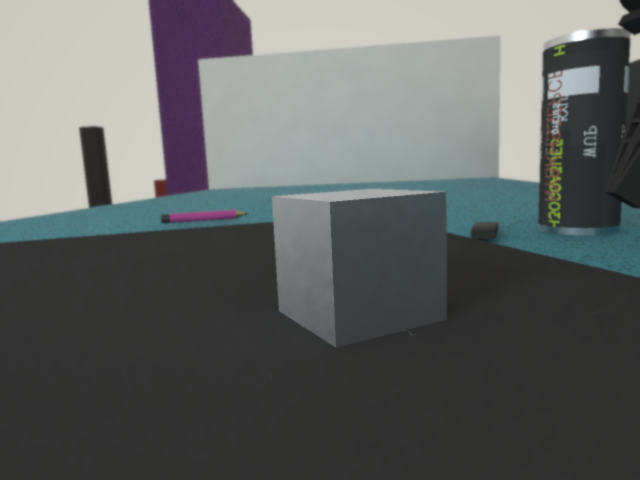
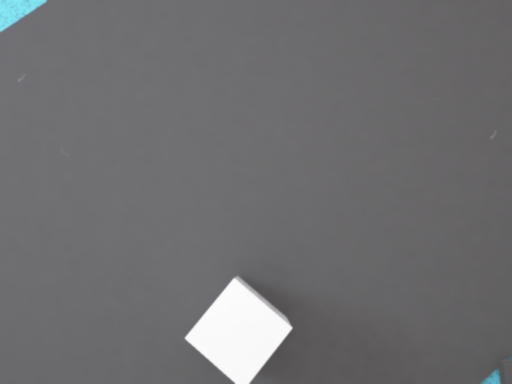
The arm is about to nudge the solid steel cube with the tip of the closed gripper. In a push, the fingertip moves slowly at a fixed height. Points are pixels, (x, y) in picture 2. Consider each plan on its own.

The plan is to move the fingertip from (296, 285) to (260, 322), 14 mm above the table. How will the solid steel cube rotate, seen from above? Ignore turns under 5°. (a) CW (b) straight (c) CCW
a

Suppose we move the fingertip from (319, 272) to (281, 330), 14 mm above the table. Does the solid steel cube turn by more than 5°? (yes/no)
yes

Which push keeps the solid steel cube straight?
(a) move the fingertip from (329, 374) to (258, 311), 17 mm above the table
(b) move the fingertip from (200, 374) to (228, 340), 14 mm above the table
(b)

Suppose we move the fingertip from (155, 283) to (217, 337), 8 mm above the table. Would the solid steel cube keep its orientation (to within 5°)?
No.
